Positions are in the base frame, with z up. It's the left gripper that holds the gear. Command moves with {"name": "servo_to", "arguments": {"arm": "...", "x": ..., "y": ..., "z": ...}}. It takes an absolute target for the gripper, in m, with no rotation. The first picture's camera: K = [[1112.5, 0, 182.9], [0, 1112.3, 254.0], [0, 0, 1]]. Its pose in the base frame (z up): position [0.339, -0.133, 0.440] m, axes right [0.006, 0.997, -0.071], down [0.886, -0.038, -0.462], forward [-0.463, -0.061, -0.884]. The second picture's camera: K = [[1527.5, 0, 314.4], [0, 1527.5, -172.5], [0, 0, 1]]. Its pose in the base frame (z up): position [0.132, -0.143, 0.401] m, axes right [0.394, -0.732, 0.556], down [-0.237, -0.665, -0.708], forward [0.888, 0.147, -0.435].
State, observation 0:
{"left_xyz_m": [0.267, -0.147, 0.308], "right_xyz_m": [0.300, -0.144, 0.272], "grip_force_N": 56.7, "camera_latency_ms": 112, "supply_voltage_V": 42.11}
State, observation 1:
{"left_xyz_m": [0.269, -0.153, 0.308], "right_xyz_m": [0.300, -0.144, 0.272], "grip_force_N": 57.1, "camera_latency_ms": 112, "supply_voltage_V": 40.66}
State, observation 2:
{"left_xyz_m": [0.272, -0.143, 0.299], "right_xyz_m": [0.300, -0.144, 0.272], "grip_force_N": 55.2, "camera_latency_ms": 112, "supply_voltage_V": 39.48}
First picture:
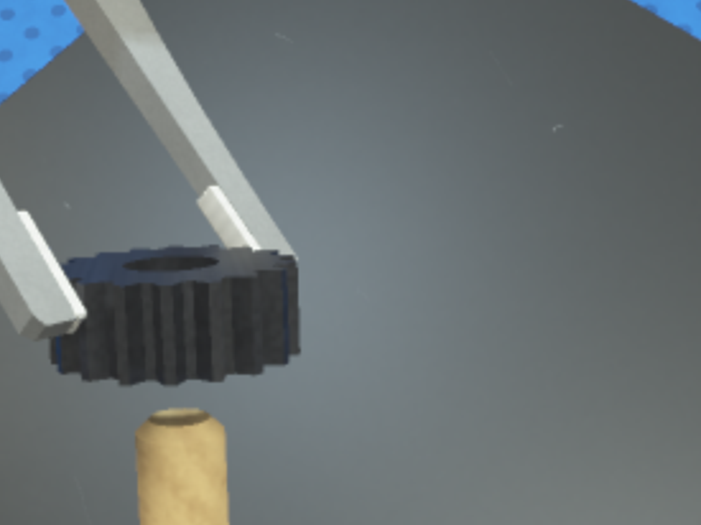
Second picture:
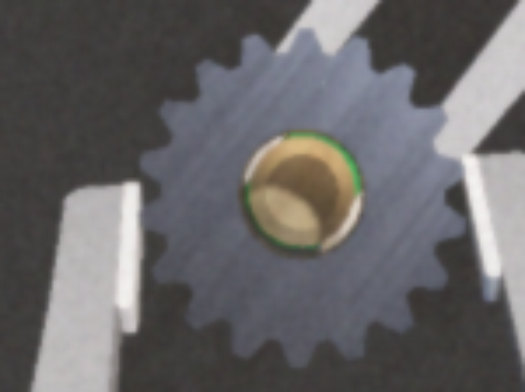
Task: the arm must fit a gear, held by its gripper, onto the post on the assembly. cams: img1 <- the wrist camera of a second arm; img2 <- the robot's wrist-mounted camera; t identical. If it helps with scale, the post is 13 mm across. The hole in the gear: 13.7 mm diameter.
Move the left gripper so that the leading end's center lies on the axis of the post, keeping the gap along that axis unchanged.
{"name": "servo_to", "arguments": {"arm": "left", "x": 0.272, "y": -0.143, "z": 0.299}}
